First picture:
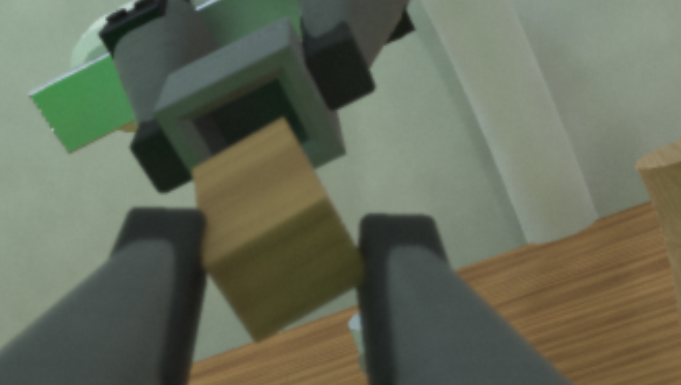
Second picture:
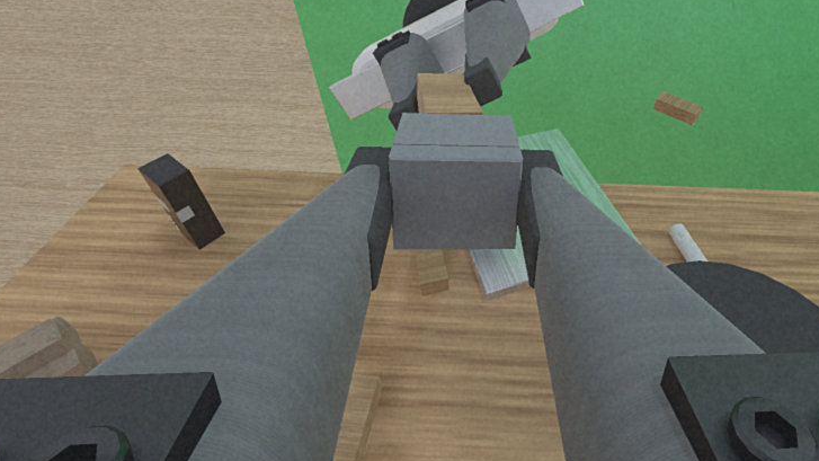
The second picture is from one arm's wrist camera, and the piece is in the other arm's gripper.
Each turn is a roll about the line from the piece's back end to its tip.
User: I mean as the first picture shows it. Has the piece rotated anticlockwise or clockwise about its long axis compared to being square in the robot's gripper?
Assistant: Anticlockwise

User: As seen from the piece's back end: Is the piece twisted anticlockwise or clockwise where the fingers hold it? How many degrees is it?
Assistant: 31° anticlockwise

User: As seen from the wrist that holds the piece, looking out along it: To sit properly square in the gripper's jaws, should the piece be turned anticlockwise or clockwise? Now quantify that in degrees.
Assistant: 31° clockwise
